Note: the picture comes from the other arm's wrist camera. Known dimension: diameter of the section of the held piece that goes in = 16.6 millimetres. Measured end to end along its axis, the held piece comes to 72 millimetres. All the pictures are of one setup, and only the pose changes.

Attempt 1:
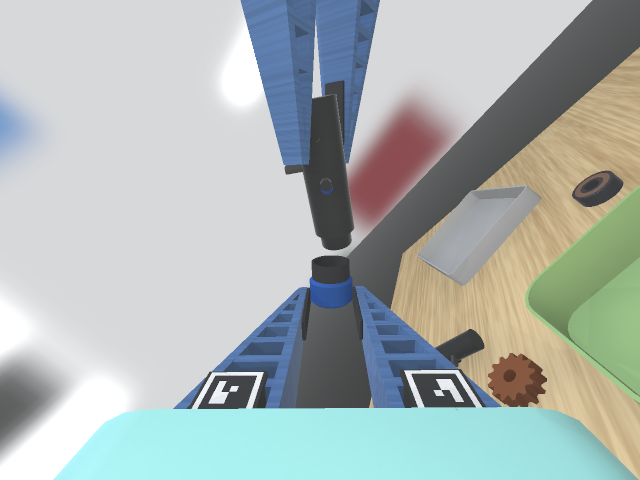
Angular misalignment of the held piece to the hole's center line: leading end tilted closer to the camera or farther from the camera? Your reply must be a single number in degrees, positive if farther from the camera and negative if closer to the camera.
13.7
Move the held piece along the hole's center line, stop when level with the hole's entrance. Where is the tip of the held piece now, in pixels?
[337, 262]

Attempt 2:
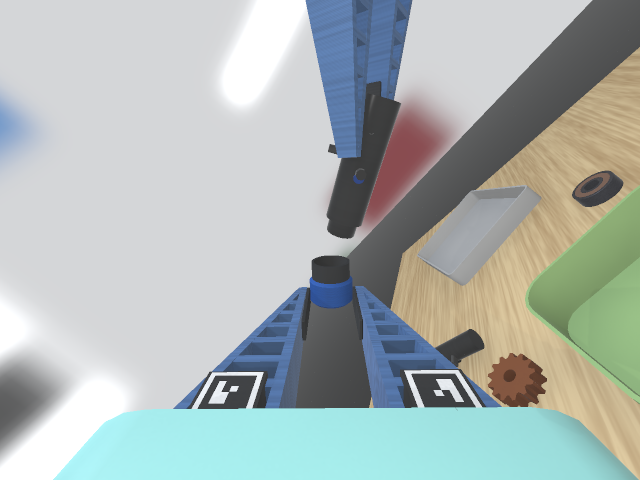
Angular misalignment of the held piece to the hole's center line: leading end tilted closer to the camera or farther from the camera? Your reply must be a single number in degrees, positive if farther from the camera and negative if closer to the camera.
9.4
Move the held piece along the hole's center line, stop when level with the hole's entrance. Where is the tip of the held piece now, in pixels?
[340, 256]

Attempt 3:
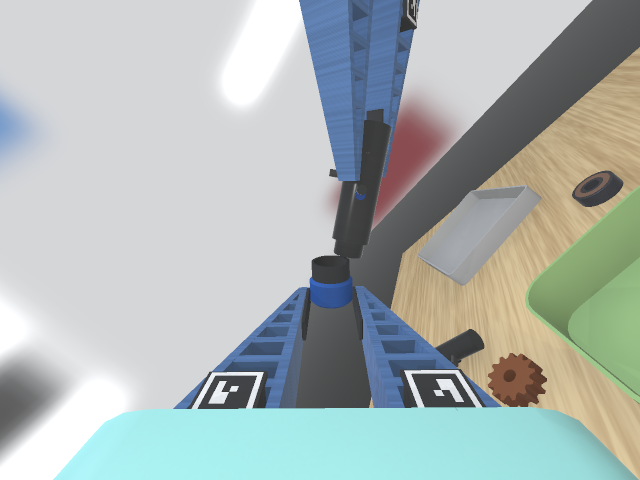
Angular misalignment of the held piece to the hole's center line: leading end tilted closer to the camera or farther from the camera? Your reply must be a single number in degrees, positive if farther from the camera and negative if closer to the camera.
-6.5
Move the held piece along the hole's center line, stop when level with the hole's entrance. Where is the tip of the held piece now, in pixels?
[347, 258]
